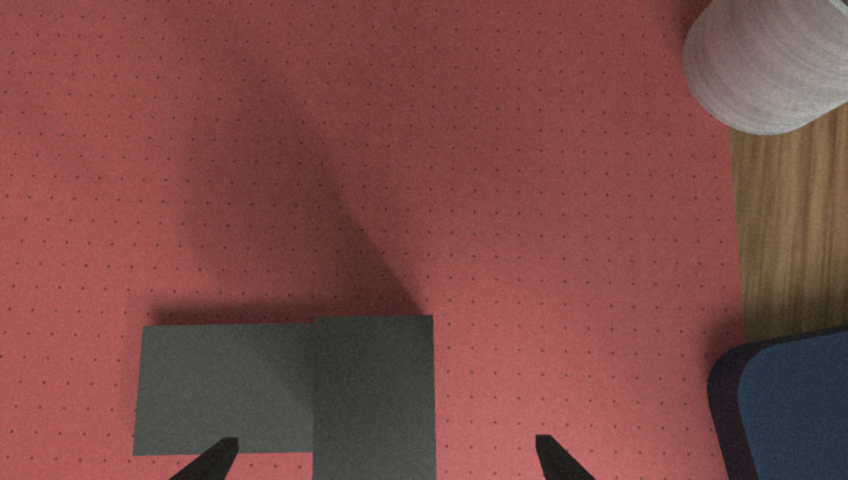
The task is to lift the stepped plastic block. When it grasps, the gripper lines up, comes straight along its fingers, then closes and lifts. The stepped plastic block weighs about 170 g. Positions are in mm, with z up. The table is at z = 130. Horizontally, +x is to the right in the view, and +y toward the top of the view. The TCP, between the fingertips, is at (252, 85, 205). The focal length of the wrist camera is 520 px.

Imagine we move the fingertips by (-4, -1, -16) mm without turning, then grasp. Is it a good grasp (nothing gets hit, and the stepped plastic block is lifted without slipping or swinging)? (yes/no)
yes

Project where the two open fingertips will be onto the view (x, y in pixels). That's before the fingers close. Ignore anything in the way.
(241, 437) and (510, 435)

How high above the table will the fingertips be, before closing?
59 mm

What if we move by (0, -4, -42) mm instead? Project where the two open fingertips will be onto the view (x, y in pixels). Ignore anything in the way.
(276, 432) and (511, 430)

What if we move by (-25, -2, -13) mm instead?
(171, 440) and (446, 437)

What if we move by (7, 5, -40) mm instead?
(294, 408) and (529, 406)

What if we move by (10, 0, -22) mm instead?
(290, 430) and (551, 428)

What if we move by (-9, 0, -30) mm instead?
(242, 426) and (491, 423)

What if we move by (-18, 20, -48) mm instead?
(238, 365) and (461, 363)

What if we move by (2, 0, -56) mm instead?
(292, 415) and (510, 413)
